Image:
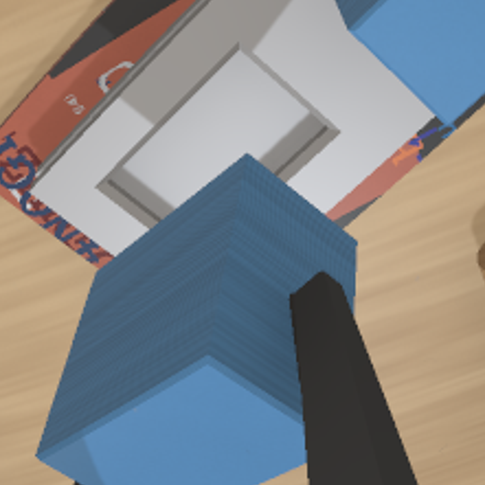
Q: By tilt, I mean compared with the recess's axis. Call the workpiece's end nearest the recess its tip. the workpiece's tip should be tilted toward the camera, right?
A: no
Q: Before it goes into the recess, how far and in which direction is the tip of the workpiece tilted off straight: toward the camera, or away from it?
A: 11° toward the camera
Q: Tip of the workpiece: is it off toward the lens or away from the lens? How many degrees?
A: Toward the lens, 11°
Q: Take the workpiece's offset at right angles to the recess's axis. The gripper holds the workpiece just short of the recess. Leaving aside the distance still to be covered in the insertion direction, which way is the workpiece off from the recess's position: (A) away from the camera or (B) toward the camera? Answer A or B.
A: B
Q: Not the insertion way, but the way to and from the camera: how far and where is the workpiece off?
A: 1.4 mm too close to the camera
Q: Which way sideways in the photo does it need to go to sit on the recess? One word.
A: left
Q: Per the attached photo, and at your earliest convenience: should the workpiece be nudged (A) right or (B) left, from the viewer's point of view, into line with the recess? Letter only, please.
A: B
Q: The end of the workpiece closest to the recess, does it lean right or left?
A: It leans right.
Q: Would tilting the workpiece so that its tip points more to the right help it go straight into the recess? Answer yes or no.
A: no
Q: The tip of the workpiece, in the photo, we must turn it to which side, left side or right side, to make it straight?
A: left
